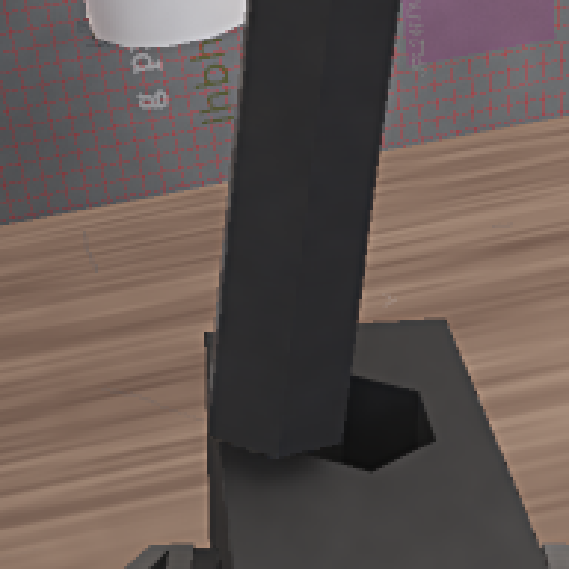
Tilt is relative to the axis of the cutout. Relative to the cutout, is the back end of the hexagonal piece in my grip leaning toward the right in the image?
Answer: Yes

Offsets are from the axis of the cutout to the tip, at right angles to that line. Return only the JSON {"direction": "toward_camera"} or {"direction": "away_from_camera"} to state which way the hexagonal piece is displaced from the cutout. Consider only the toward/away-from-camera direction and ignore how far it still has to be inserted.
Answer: {"direction": "toward_camera"}

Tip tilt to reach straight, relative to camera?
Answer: 8° away from the camera.

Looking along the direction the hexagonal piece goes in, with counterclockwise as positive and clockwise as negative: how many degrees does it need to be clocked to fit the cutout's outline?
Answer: 4°

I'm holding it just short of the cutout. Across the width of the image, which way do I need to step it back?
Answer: To the right.

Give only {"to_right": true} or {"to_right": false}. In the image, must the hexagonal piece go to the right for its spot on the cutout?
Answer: {"to_right": true}
